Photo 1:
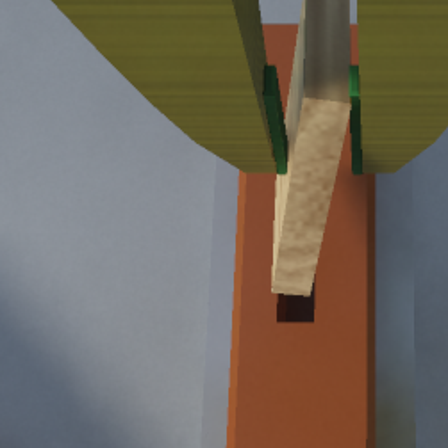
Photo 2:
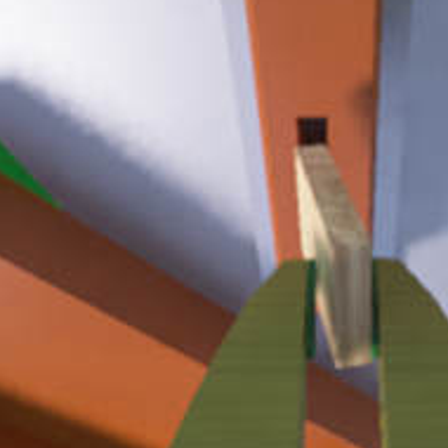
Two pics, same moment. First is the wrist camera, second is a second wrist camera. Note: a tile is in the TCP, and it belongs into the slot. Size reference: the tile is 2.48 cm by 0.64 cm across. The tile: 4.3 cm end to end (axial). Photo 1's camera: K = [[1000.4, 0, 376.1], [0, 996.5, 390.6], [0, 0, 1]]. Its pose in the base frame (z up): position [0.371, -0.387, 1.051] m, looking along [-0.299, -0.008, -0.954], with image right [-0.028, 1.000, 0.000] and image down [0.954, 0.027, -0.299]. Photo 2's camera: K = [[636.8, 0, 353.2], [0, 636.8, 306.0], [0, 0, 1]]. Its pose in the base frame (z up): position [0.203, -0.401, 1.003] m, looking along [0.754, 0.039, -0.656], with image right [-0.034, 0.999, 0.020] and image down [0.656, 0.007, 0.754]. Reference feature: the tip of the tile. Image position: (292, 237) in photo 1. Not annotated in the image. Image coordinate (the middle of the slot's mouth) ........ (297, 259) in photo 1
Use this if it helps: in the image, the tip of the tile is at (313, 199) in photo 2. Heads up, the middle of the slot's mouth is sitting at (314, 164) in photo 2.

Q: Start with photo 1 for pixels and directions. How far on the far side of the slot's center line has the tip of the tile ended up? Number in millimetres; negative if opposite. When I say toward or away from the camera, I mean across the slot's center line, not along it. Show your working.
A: Photo 1: tip at (292, 237), slot at (297, 259)
Photo 2: tip at (313, 199), slot at (314, 164)
Let g be the gap along the axis, d the offset away from photo 1's camera, and s the offset to the right in photo 1
s ≈ -0.2 mm
In photo 1 it looks 3.8 mm out along the axis: 0.43 g + 0.9 d = 3.8
In photo 2 it looks 7.5 mm out along the axis: 0.59 g - 0.78 d - 0.2 s = 7.5
Solving: g = 11.2 mm, d = -1.1 mm
Final answer: -1.1
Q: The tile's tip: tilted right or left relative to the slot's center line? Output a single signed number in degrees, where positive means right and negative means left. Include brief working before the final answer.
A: Tip at (292, 237)
30 mm back along its center line: (315, 109)
If it were straight, that would be at (275, 146)
The difference has a component of 46.0 px right
At about 6.81 px/mm, that's 46.0 / 6.81 = 6.8 mm
Its tail end leans asin(6.8 / 30) = 13° that way, so its tip points left
Final answer: -13
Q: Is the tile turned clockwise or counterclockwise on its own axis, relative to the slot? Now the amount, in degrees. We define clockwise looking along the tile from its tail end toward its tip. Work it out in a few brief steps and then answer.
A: Across its tip, its midline runs from (273, 235) to (310, 239)
Matched to the slot, that would run from (273, 235) to (310, 239)
So it's rolled about 0°
Final answer: 0°
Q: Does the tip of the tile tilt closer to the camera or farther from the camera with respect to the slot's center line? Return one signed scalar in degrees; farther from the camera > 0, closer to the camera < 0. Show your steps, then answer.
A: Tip at (292, 237)
30 mm back along its center line: (315, 109)
If it were straight, that would be at (275, 146)
The difference has a component of 35.4 px farther from the camera
At about 5.94 px/mm, that's 35.4 / 5.94 = 6.0 mm
Its tail end leans asin(6.0 / 30) = 12° that way, so its tip points closer to the camera
Final answer: -12
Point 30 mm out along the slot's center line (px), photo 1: (282, 178)
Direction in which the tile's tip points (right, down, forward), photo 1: [-0.18, 0.51, 0.84]
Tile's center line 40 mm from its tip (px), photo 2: (349, 299)
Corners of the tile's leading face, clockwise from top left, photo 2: (294, 147), (324, 144), (330, 246), (302, 249)
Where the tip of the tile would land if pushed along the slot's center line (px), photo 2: (314, 168)
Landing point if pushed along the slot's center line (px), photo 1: (297, 264)
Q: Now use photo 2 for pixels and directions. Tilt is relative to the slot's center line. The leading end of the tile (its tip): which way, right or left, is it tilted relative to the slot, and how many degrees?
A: Left, 10°
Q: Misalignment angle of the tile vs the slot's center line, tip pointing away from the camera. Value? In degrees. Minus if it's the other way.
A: 15
